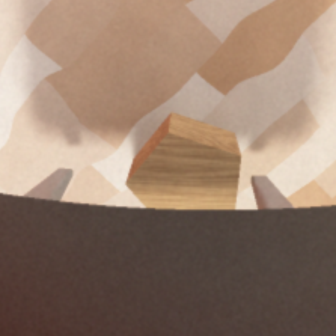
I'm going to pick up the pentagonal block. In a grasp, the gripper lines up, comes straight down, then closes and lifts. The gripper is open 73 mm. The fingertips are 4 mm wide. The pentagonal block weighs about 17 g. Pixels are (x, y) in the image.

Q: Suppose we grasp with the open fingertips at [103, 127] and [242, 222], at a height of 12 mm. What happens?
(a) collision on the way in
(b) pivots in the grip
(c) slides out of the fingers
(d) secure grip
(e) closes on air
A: d
